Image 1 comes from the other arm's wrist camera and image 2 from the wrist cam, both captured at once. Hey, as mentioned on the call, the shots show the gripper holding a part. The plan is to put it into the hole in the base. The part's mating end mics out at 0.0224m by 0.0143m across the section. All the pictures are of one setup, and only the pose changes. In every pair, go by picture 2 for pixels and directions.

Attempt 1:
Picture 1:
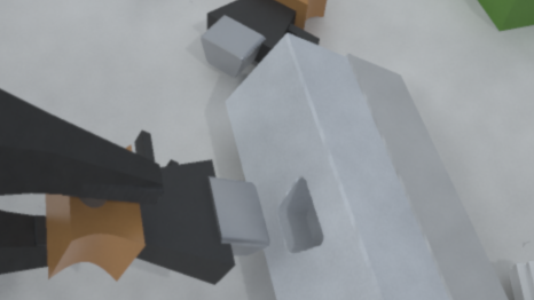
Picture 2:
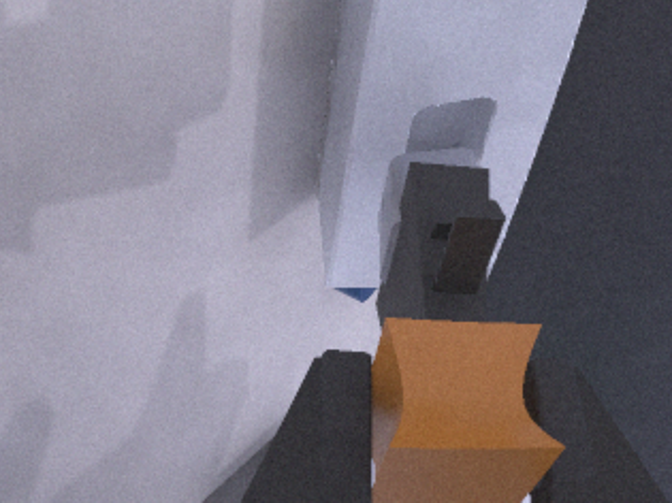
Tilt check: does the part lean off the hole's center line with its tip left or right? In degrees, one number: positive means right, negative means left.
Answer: 6
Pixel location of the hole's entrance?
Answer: (446, 144)

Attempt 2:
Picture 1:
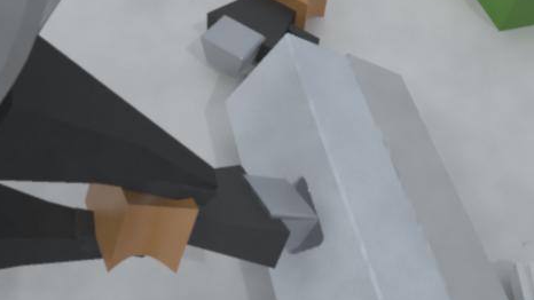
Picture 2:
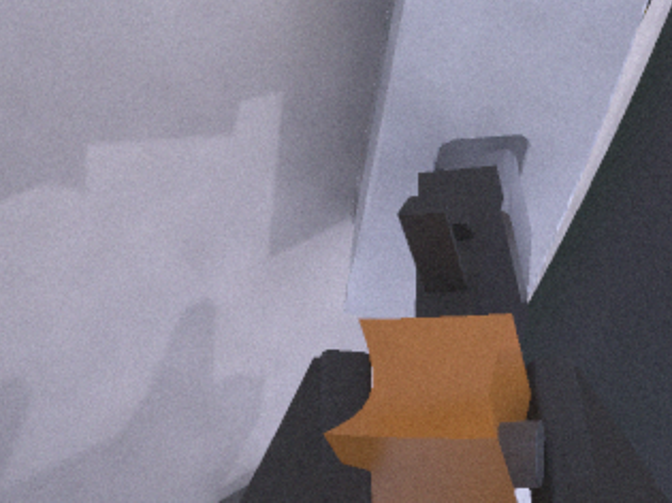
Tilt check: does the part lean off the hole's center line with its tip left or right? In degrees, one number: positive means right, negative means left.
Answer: 8
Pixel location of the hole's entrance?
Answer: (473, 181)
